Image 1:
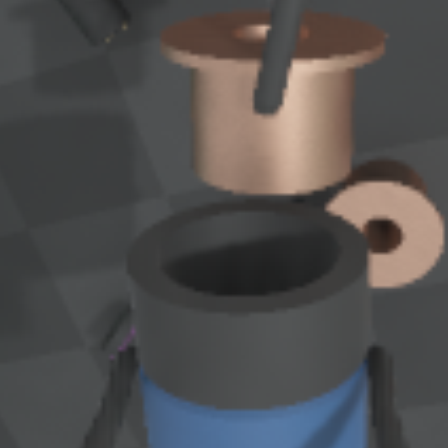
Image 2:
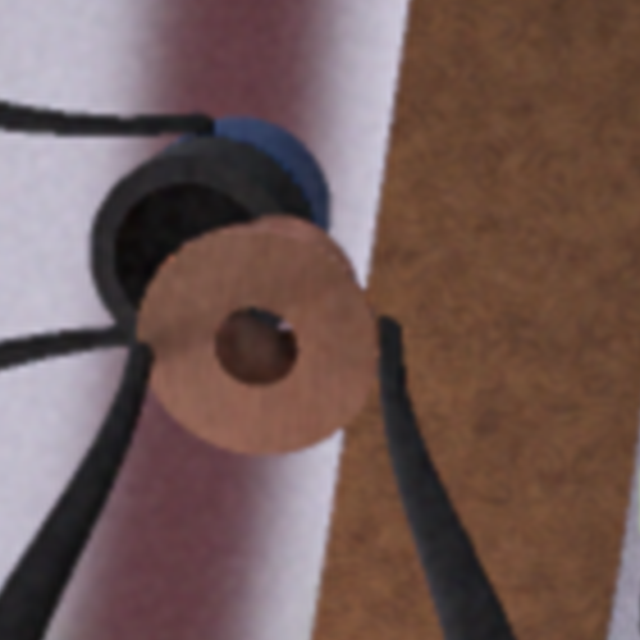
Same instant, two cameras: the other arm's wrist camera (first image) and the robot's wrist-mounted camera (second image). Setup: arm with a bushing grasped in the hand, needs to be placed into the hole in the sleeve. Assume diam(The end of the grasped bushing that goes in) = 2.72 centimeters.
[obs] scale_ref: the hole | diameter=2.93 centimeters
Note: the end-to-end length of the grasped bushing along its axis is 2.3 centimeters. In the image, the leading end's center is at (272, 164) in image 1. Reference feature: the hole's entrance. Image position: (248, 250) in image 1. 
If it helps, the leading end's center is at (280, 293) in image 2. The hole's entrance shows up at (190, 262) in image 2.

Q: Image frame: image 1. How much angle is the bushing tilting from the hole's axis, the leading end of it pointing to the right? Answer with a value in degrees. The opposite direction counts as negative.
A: -1.5
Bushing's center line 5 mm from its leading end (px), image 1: (272, 137)
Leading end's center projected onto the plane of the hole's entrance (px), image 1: (273, 203)
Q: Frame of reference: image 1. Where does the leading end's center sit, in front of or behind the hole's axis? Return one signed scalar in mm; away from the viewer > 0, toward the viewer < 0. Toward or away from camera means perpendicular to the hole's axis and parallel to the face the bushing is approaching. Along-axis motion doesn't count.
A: 17.4
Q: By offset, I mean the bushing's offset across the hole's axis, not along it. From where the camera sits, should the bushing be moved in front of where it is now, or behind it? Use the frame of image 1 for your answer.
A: in front
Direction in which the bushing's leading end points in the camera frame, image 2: [0.11, -0.39, 0.92]
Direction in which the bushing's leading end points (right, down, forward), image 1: [-0.02, 0.83, 0.55]
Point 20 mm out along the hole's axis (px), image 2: (157, 299)
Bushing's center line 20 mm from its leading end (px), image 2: (259, 339)
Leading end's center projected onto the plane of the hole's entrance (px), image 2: (288, 280)
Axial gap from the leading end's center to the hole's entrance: 7.5 mm
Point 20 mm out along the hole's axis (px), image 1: (243, 134)
